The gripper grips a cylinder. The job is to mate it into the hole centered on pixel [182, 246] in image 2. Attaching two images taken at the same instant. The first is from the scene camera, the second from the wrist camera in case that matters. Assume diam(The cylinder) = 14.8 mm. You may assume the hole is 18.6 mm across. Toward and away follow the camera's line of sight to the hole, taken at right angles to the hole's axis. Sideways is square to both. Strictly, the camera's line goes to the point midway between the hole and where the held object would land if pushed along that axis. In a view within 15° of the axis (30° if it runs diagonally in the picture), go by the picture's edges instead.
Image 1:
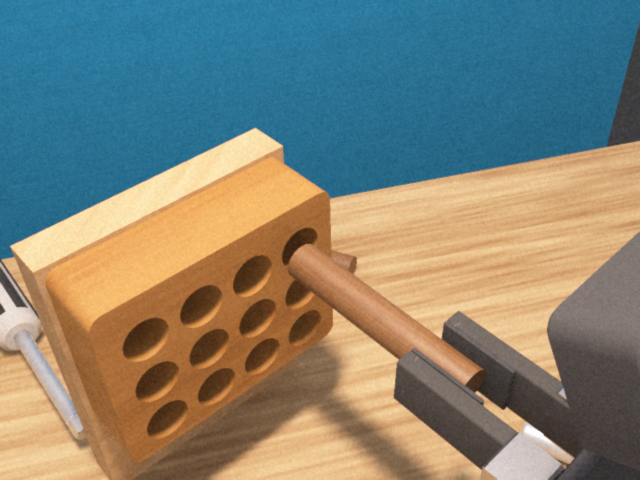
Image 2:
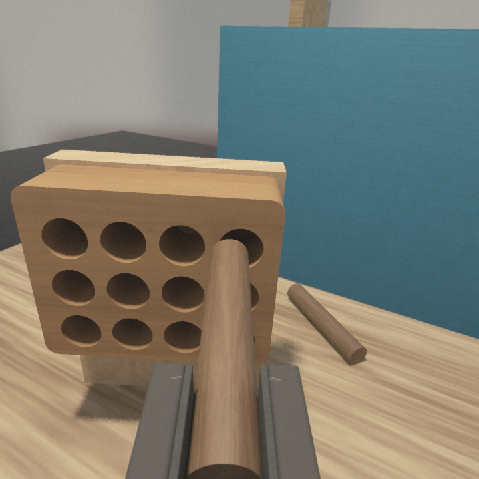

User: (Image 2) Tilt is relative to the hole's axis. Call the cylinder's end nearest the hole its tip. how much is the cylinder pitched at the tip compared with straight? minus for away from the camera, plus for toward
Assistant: +2°

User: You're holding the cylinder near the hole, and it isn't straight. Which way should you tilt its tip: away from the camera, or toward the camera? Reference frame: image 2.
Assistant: away

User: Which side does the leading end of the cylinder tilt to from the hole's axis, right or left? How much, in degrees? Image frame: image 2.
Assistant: 3° left
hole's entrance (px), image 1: x=252, y=276
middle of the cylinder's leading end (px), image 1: x=301, y=260
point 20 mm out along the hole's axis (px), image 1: x=285, y=304
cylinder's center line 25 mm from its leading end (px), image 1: x=347, y=294
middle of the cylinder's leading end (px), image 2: x=229, y=255
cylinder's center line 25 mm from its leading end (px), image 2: x=228, y=295
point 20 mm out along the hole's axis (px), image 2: x=172, y=271
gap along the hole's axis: 6.1 mm
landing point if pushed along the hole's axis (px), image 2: x=230, y=248
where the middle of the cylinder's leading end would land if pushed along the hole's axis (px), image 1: x=291, y=252
